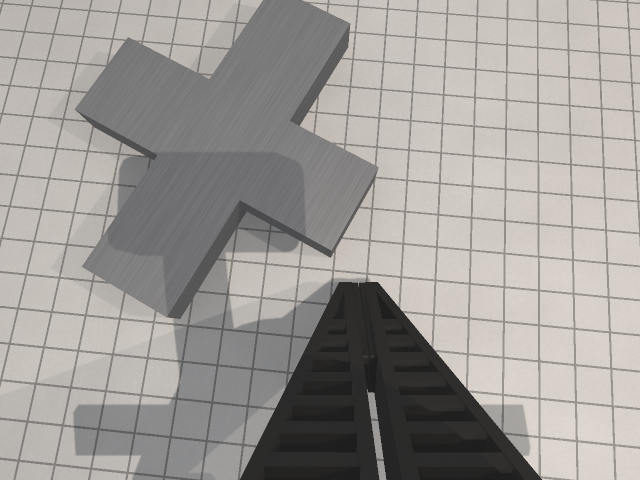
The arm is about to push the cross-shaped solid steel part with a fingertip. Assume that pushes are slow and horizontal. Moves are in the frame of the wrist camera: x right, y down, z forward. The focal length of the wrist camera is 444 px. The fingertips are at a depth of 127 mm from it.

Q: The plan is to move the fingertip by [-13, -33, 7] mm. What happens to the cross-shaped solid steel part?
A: It slides, and turns counterclockwise by about 15° (seen from above).
